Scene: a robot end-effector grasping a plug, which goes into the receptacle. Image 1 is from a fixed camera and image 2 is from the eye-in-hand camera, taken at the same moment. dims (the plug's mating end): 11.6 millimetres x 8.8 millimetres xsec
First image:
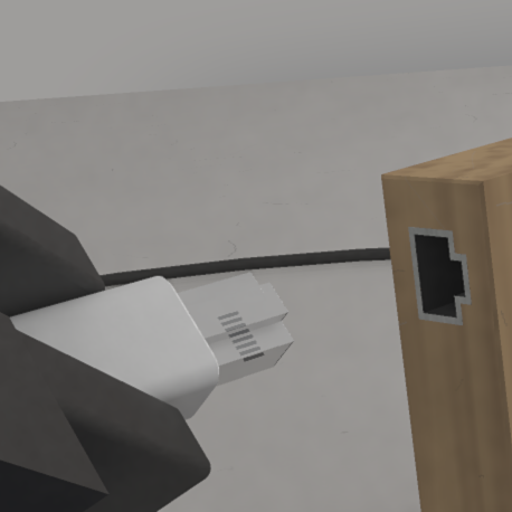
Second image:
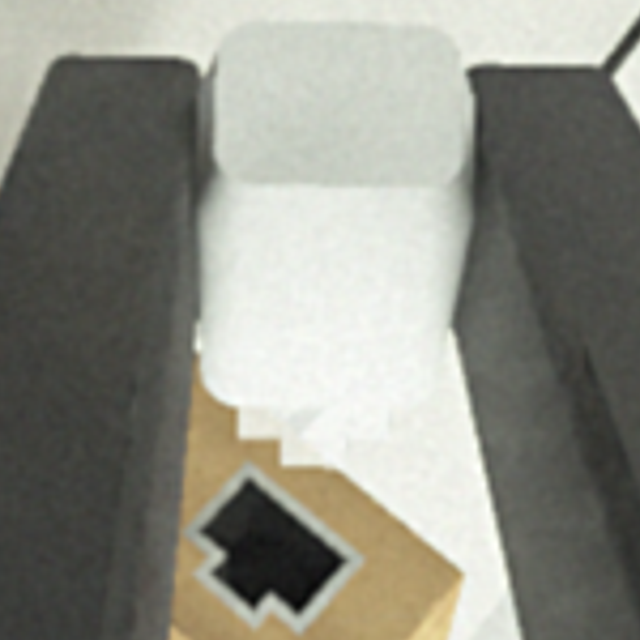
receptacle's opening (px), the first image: [435, 275]
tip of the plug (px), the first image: [263, 319]
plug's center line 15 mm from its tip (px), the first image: [176, 346]
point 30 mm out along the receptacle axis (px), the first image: [279, 328]
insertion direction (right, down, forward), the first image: [0.74, -0.21, 0.64]
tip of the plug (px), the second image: [314, 399]
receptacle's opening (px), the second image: [273, 545]
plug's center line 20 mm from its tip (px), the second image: [322, 297]
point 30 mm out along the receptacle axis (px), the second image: [274, 424]
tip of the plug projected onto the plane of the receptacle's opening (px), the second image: [307, 521]
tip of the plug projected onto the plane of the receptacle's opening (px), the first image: [416, 268]
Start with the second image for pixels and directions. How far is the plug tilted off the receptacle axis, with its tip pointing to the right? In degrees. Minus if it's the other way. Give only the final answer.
-1
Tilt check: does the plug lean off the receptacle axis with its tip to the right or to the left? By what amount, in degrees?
1° left
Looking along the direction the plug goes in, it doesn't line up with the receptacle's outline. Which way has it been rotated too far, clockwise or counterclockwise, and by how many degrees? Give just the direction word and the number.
counterclockwise 40
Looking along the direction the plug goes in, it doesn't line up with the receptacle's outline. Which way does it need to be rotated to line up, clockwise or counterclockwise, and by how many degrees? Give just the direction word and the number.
clockwise 40
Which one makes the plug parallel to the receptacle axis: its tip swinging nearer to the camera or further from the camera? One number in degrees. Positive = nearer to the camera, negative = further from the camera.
1
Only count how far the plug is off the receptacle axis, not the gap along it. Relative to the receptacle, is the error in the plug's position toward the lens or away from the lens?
Away from the lens
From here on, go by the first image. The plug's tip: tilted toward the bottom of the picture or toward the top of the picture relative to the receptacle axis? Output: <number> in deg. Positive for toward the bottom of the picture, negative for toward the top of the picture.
1
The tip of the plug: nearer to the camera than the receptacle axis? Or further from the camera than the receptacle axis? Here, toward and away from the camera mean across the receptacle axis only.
further
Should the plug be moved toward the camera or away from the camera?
toward the camera
